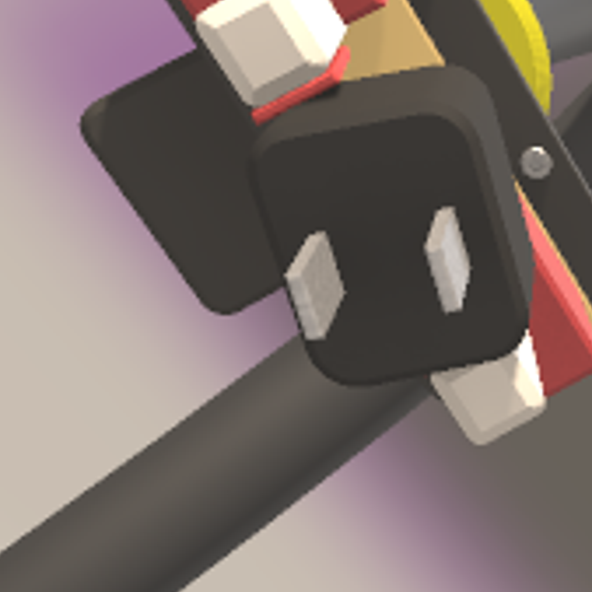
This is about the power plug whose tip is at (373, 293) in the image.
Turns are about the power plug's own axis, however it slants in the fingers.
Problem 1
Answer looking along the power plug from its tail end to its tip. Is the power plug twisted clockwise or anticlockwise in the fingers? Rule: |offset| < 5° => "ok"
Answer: anticlockwise
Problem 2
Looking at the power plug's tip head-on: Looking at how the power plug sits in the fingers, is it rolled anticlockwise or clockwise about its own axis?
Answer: clockwise
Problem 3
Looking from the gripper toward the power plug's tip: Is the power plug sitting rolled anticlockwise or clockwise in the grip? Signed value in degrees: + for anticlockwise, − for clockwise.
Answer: +16
